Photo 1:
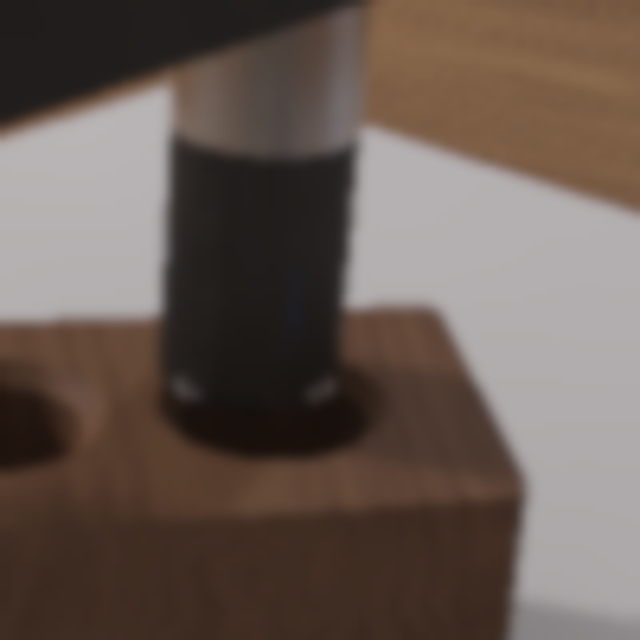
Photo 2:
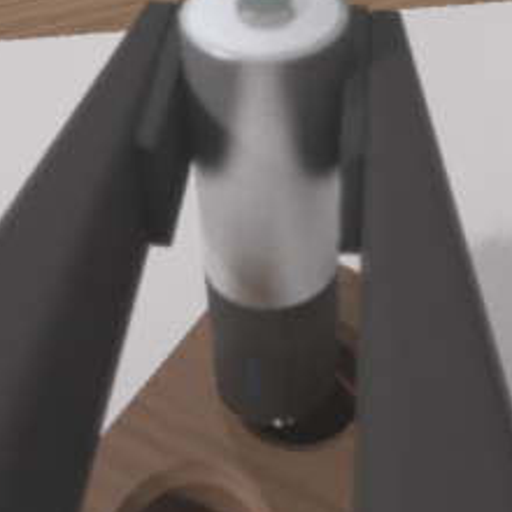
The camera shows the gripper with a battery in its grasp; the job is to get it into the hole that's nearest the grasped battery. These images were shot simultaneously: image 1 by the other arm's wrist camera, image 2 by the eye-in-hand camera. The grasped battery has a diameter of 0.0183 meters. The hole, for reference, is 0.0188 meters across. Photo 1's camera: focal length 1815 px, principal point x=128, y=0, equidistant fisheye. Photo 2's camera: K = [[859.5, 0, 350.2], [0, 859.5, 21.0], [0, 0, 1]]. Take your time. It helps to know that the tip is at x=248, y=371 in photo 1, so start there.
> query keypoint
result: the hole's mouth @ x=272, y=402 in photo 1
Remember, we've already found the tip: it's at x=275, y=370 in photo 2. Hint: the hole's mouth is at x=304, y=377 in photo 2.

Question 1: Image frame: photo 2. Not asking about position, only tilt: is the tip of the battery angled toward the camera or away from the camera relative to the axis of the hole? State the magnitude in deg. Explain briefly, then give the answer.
If it were straight, the battery would be seen about 31° from end-on
It's seen about 34° from end-on
Its upper end leans 34 - 31 = 3° away from the camera, so its tip points toward the camera
Final answer: 3° toward
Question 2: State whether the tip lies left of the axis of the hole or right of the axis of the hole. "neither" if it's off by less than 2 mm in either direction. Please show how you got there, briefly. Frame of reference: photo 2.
Tip at x=275, y=370, hole at x=304, y=377
Gap along the axis ≈ 1.5 mm
Pushed straight in, it lands at x=275, y=376
Its miss has a component of 28.1 px left
Scale that way ≈ 6.59 px/mm
Offset = 28.1 / 6.59 = 4.3 mm
Final answer: left
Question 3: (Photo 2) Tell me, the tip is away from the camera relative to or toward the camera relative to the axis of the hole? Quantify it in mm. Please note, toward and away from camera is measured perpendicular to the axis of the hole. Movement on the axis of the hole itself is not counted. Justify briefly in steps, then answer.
Photo 2: tip at x=275, y=370, hole at x=304, y=377
Photo 1: tip at x=248, y=371, hole at x=272, y=402
Let g be the gap along the axis, d the offset away from photo 2's camera, and s the offset to the right in photo 2
s ≈ -4.3 mm
In photo 2 it looks 1.1 mm out along the axis: 0.51 g + 0.86 d + 0.03 s = 1.1
In photo 1 it looks 3.0 mm out along the axis: 0.87 g + 0.34 d - 0.35 s = 3.0
Solving: g = 1.5 mm, d = 0.5 mm
Final answer: 0.5 mm away
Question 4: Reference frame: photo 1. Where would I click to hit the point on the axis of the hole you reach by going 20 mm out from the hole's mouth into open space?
x=279, y=216
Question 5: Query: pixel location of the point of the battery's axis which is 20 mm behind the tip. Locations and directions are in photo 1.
x=261, y=184
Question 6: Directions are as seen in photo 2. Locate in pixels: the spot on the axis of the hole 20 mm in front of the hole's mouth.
x=303, y=297
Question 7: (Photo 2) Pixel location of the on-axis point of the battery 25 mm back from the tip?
x=272, y=258
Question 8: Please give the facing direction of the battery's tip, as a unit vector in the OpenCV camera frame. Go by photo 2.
[-0.03, 0.83, 0.55]
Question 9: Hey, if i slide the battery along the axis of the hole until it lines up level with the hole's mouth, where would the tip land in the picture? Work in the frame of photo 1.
x=247, y=384
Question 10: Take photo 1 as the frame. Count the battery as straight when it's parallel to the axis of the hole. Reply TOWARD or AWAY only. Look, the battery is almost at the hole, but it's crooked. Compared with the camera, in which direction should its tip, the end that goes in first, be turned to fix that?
AWAY
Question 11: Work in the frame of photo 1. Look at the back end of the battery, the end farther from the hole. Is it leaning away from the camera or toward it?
Away
